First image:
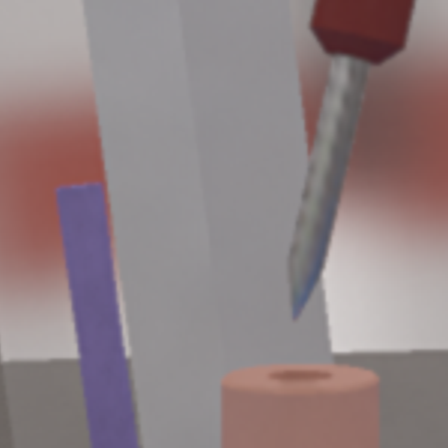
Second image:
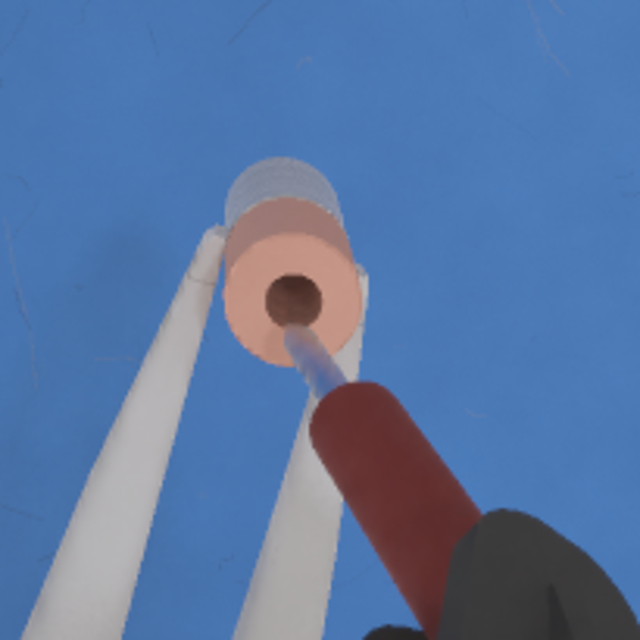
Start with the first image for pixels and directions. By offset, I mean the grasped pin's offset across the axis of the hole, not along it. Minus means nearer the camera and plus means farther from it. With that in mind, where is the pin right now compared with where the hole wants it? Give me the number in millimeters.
-1.0 mm
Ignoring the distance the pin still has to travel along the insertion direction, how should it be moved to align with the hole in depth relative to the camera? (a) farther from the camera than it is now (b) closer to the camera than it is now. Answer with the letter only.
a
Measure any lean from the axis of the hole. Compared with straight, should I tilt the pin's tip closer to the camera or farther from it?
Closer to the camera.
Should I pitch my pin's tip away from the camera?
No.
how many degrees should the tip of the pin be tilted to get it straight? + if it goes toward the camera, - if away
+2°
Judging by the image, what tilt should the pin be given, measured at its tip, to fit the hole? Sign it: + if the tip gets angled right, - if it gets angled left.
13°
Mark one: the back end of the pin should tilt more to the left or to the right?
left
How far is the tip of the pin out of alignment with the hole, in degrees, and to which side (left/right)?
13 degrees, left
